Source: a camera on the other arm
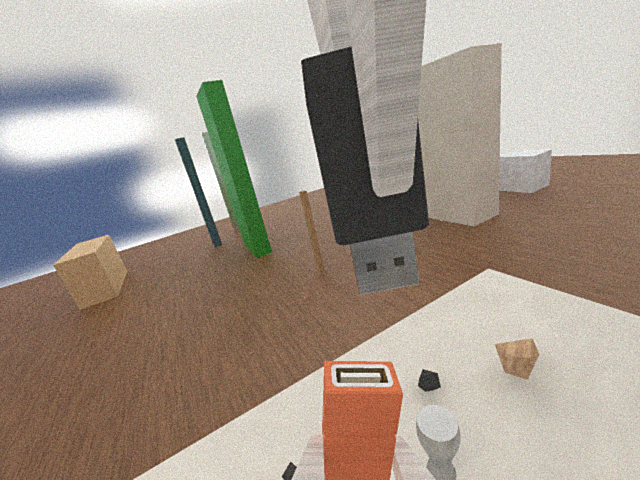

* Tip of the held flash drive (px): [387, 284]
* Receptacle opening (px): [361, 375]
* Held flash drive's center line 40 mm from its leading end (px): [351, 68]
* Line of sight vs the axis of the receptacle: 46°
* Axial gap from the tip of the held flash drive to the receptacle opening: 25.6 mm
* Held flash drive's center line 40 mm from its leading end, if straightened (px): [412, 59]
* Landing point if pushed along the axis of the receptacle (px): [376, 381]

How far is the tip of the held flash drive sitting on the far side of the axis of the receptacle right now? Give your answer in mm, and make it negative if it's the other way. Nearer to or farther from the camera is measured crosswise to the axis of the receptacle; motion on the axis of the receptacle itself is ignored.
-1.1

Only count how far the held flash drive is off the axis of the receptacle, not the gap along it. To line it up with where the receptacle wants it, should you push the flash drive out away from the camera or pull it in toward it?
Push out

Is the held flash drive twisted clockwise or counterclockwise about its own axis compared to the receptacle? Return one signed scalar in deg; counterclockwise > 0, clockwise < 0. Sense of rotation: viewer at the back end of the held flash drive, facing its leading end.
-2

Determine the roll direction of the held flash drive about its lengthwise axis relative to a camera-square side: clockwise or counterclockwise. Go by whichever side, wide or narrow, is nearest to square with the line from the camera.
Counterclockwise

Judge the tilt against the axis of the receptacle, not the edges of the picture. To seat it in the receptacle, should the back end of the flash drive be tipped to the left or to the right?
right

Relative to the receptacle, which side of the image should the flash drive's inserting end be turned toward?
Left

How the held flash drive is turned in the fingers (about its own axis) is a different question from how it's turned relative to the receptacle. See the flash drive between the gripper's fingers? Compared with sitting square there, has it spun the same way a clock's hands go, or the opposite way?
It has spun the same way as a clock's hands, by 8°.
